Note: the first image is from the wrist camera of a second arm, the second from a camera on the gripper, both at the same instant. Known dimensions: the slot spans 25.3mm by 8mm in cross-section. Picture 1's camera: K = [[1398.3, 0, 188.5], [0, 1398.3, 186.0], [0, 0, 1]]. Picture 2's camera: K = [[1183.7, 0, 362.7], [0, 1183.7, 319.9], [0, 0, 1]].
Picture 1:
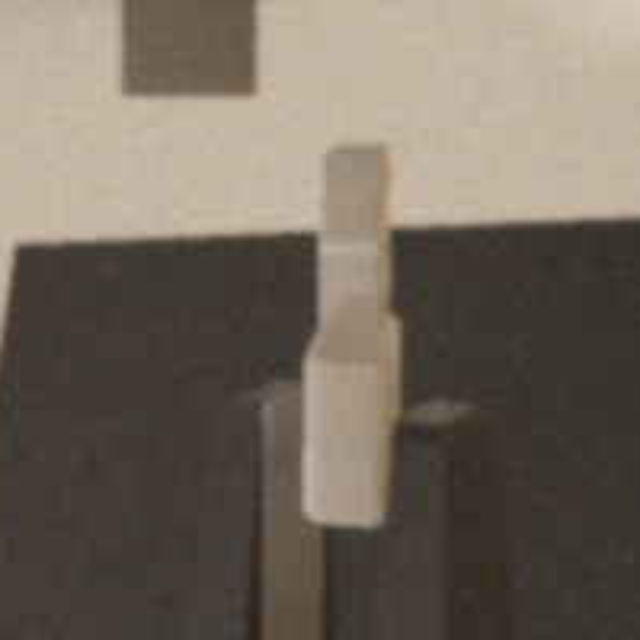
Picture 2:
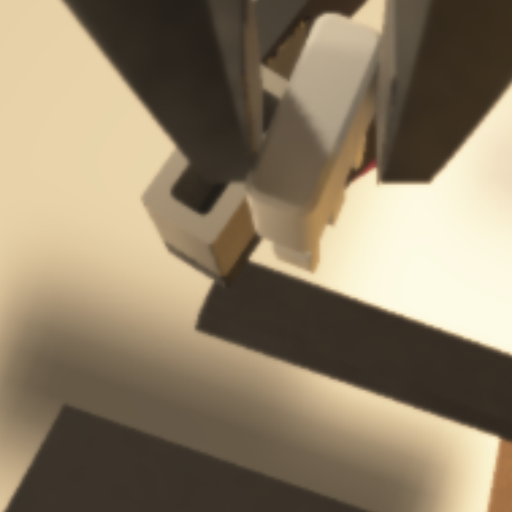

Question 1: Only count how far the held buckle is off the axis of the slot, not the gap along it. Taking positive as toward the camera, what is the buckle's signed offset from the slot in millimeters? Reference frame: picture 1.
-3.3 mm

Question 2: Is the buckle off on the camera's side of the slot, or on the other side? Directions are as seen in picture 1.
the other side

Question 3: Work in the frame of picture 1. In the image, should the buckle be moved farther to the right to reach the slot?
No

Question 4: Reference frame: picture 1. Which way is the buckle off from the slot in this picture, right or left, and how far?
Right, 20.5 mm
